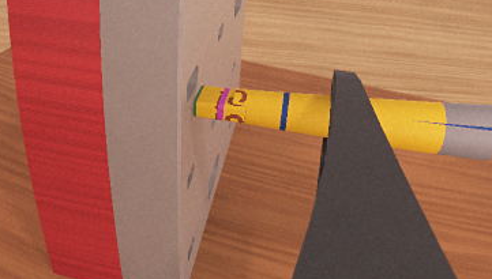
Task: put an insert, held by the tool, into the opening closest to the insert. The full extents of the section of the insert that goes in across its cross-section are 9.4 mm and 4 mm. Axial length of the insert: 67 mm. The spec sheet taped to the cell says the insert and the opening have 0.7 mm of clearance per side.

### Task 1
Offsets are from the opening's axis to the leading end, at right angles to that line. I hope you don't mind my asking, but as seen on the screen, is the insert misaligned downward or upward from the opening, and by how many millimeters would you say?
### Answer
Downward, 3.6 mm
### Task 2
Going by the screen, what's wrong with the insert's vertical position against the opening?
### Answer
It's low
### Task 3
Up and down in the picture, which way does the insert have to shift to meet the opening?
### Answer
Up
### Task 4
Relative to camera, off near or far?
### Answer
Far
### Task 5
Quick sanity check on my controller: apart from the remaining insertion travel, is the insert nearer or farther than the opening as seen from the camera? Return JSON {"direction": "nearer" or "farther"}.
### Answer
{"direction": "farther"}
